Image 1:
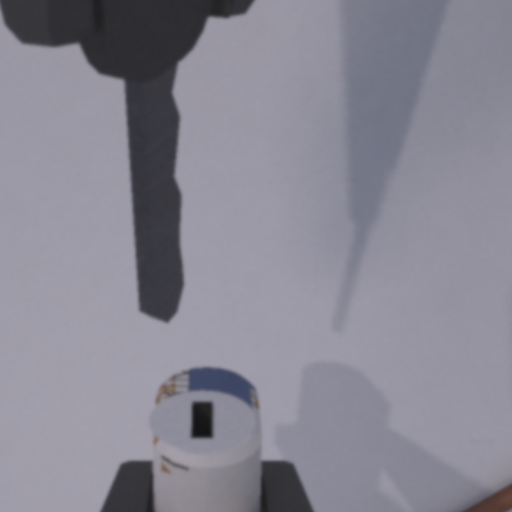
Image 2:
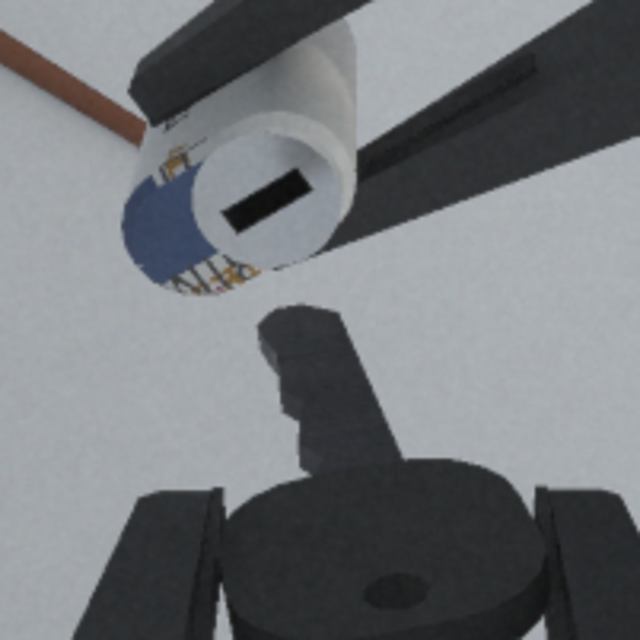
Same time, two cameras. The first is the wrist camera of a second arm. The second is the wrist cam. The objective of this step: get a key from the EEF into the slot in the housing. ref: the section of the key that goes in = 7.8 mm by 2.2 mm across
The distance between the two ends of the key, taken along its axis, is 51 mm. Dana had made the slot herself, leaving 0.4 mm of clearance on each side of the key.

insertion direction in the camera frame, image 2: [0.00, -0.43, 0.90]
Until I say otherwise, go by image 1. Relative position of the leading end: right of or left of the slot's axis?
left
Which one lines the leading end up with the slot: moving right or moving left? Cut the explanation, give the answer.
right
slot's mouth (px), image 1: (202, 419)
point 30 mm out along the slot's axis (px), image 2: (247, 373)
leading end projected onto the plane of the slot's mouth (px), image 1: (167, 420)
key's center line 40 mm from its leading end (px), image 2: (377, 556)
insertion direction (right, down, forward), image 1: [0.00, 0.89, 0.45]
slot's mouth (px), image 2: (266, 201)
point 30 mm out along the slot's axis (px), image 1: (201, 196)
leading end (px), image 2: (289, 317)
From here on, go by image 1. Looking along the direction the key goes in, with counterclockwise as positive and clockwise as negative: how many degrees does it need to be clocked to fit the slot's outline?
27.4°
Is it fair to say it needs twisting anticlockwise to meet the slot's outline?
Yes
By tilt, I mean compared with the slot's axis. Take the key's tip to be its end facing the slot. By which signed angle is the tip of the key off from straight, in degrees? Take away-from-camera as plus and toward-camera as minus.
+12.6°
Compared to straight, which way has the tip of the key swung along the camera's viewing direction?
Away from the camera
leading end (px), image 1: (164, 315)
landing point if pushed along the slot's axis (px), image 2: (295, 236)
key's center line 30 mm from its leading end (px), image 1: (155, 74)
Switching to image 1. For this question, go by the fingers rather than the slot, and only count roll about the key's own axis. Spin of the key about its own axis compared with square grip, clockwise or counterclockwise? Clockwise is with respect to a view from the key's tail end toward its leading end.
counterclockwise
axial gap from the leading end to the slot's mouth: 15.1 mm
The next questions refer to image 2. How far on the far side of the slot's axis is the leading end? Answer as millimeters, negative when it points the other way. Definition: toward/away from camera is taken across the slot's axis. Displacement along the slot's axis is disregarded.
3.4
